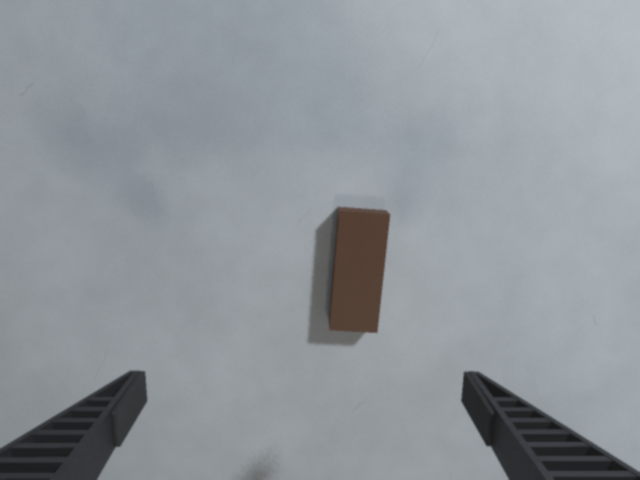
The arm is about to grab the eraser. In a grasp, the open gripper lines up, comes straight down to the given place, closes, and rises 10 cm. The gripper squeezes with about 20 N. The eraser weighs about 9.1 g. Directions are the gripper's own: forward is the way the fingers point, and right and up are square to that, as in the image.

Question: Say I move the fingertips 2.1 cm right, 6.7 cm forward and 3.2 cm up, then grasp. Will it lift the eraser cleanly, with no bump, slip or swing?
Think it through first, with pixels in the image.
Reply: Open fingertips: (248, 226) and (467, 228)
Their height above the table: 0.8 cm
Way in: clear.
The fingers overlap it by 0.3 cm from their tips.
Width at the pads: 2.0 cm
Once gripped, the pads press on it head-on.
Weight: about 9.1 g
Center of mass: (357, 270), 1.9 cm horizontally from the middle of where it's gripped
The pads can hold that.
Answer: Yes.
